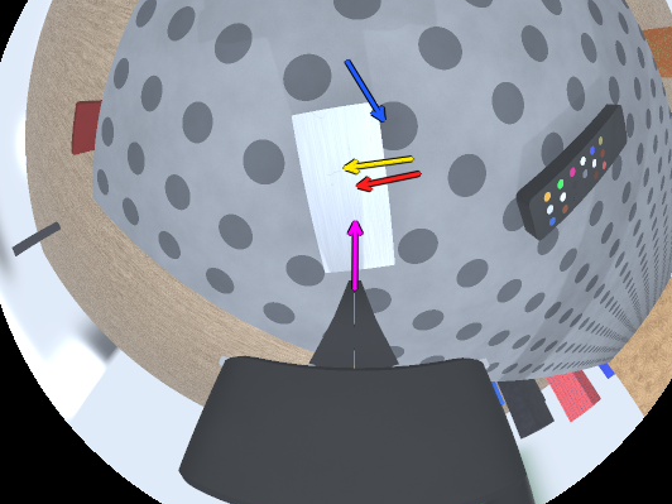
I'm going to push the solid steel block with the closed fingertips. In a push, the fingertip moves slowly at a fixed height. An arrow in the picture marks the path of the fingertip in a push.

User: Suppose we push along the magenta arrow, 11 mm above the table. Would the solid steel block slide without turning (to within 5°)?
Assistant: Yes
